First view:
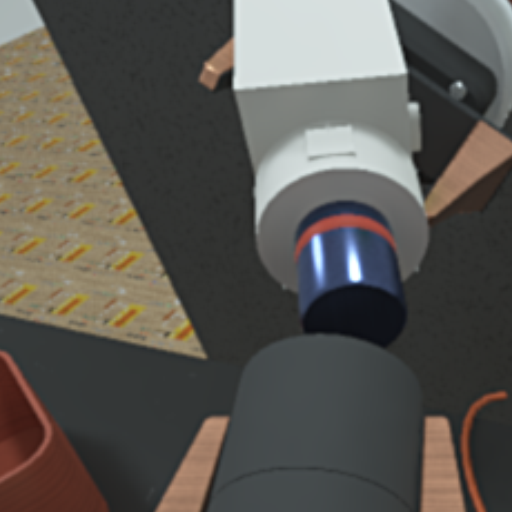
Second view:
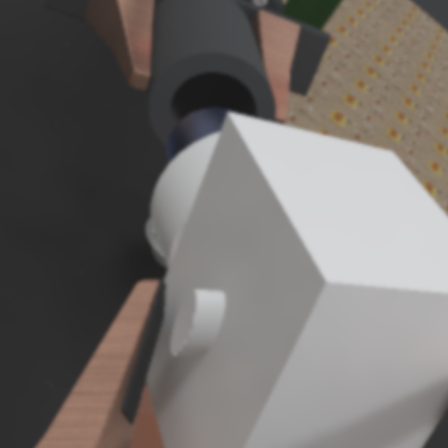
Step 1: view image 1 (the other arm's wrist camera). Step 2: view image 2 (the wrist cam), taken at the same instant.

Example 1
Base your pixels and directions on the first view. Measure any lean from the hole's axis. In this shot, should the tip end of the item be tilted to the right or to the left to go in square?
It should be tilted to the left.

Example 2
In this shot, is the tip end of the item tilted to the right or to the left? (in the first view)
It's tilted to the right.

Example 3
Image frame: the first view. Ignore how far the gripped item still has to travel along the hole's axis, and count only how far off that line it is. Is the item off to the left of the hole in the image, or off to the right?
It's off to the right.

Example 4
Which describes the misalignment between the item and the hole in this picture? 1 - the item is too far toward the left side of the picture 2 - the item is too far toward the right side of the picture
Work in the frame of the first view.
2
